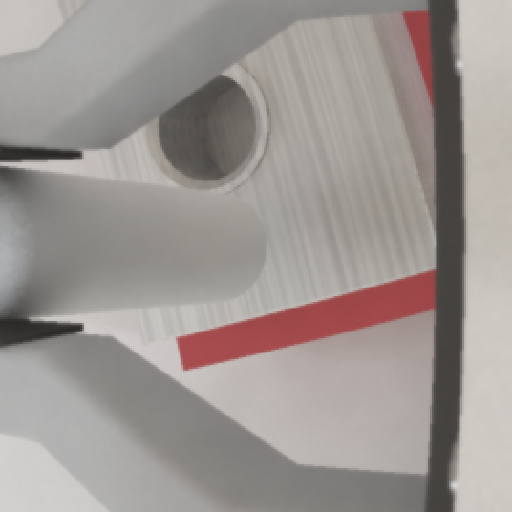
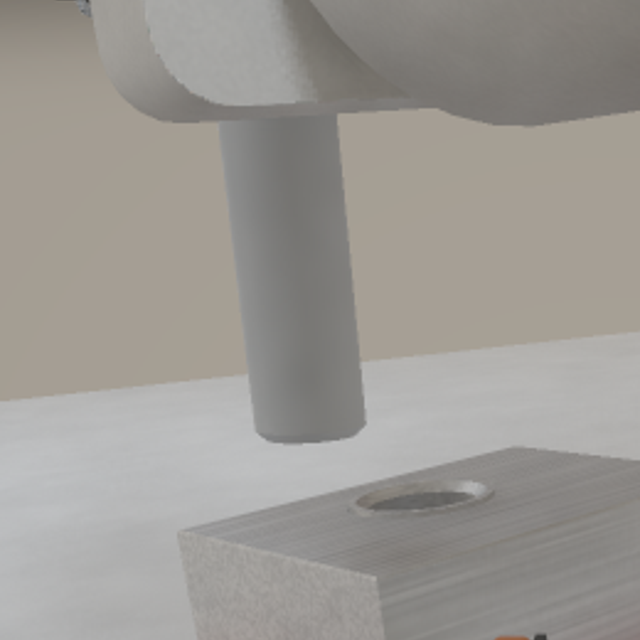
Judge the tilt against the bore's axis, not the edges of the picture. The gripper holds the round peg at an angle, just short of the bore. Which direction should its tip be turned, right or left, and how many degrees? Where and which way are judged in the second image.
Right, 3 degrees
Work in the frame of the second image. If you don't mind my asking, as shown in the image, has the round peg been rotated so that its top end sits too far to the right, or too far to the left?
Its top end sits 3° too far to the right.
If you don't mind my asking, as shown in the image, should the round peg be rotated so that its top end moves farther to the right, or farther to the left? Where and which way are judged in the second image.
Its top end should move 3° farther to the left.
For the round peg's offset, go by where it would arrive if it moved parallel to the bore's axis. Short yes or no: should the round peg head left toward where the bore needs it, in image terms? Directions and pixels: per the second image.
No
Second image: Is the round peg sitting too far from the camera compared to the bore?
No
